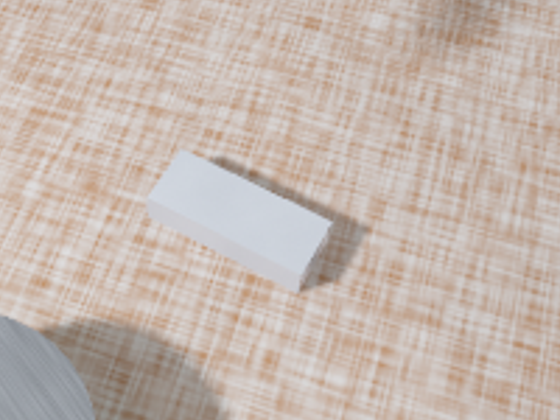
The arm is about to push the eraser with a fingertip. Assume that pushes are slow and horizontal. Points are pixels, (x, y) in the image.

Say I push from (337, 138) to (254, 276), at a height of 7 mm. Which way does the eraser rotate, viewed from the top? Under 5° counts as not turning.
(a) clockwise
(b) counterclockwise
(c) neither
a

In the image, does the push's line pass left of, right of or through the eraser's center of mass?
Right of it

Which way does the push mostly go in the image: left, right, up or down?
down
